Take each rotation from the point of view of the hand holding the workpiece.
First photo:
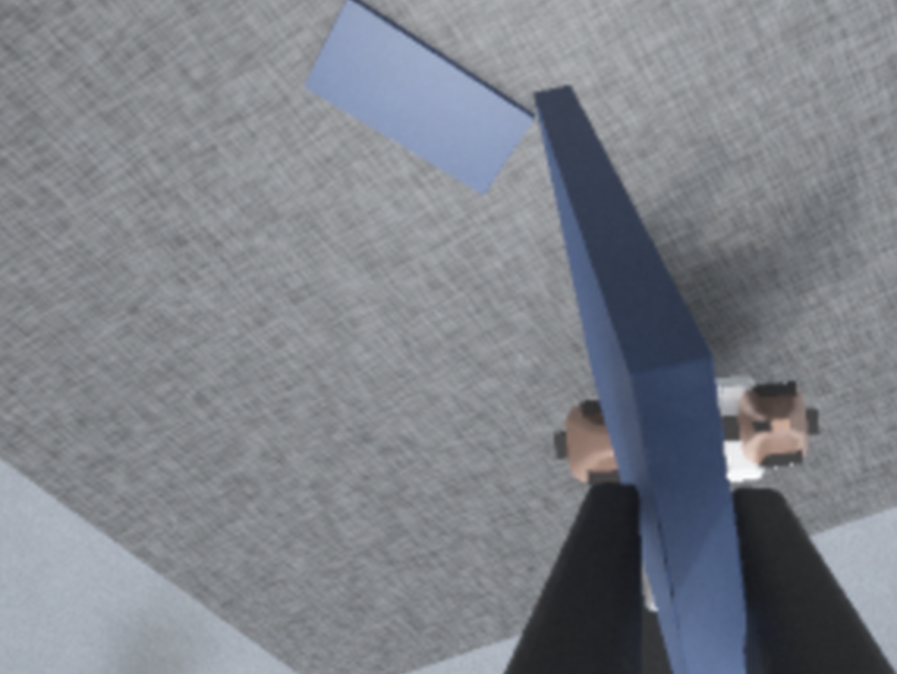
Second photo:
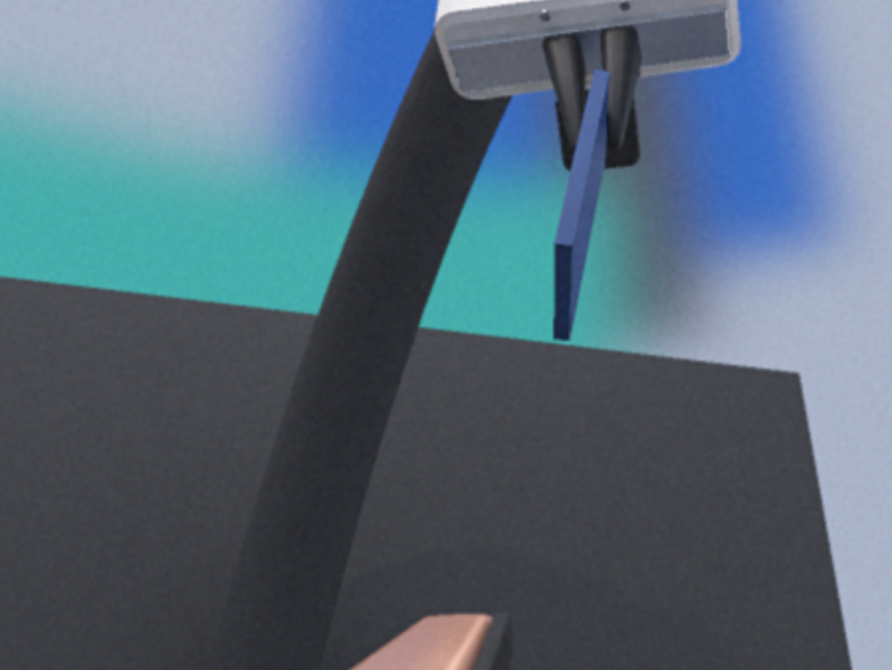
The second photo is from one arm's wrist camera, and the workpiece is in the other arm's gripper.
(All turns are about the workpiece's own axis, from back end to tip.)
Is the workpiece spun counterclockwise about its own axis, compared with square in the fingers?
Yes
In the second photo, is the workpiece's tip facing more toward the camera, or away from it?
Toward
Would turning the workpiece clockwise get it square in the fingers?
Yes
